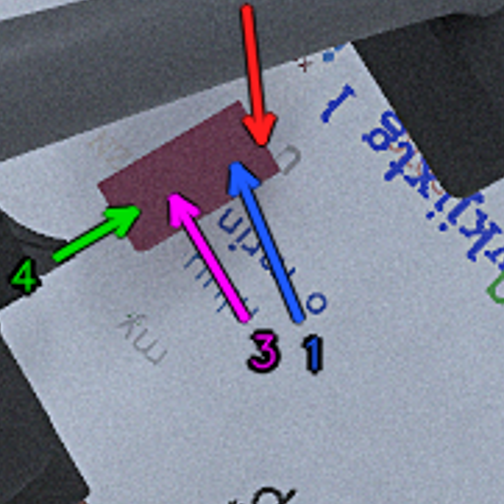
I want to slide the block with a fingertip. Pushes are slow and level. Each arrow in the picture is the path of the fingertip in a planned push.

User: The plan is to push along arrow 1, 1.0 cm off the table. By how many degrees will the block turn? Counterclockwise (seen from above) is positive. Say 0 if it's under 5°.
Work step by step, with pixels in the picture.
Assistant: The push goes from (298, 318) to (235, 167).
In the picture, it goes mostly up.
The center of mass is at (191, 177).
The push's line passes right of the center of mass.
Pushing up, right of the center of mass, turns it counterclockwise.
Answer: 19
